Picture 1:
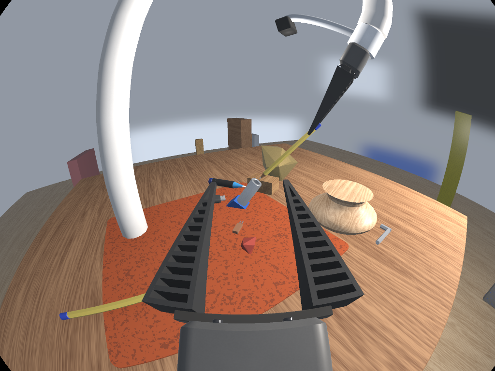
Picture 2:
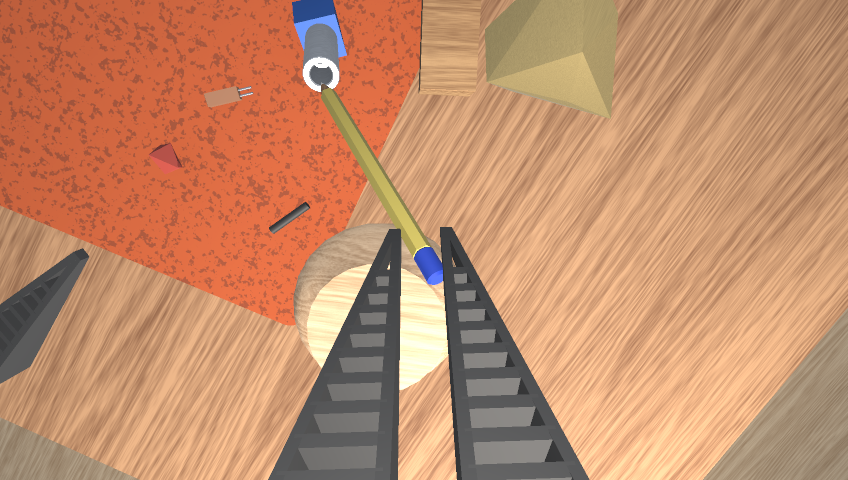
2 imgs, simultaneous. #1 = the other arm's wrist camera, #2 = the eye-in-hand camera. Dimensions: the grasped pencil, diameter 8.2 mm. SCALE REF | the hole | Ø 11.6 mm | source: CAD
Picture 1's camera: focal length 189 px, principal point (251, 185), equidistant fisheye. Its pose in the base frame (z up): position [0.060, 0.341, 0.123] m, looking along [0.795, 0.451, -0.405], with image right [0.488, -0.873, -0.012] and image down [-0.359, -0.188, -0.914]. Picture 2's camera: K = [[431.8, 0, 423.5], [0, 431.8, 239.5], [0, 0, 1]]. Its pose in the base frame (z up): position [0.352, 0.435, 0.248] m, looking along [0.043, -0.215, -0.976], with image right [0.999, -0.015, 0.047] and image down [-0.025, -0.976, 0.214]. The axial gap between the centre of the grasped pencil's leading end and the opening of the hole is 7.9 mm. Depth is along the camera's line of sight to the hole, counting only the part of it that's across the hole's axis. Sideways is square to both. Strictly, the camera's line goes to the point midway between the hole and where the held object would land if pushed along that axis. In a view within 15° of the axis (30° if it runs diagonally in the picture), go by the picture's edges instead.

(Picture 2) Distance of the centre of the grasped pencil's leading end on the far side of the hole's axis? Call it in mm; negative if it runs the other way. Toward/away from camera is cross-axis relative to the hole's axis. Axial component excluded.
+0.7
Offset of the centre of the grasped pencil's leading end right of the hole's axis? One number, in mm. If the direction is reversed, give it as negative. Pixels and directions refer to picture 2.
+0.1
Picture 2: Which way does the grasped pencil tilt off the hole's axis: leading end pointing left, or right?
left
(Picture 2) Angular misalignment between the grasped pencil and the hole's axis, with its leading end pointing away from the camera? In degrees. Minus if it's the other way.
-5
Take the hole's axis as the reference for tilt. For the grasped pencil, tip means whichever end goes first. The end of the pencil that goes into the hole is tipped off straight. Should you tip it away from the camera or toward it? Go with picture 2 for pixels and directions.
away
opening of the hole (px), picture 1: (256, 181)
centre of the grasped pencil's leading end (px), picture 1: (259, 178)
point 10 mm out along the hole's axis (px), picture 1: (260, 177)
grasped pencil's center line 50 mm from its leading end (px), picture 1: (282, 157)
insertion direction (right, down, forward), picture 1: [-0.52, 0.70, 0.49]
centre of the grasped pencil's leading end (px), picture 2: (321, 83)
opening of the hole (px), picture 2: (321, 75)
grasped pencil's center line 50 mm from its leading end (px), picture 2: (356, 142)
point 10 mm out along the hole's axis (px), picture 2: (321, 83)
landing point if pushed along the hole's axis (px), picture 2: (321, 76)
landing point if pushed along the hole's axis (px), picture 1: (257, 182)
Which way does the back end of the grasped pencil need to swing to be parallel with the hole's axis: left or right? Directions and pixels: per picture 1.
left
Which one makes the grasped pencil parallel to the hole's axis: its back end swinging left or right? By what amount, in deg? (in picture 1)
left, 11 degrees
